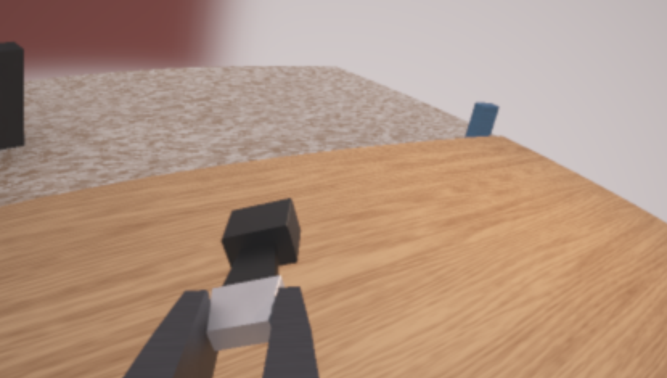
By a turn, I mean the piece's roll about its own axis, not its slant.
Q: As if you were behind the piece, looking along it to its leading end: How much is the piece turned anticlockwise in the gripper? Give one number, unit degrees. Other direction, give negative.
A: 10
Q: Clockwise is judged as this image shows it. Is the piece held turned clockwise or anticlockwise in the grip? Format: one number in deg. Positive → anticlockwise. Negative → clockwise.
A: 10
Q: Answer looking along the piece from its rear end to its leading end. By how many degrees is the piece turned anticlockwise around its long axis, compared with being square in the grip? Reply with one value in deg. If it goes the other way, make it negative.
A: 10
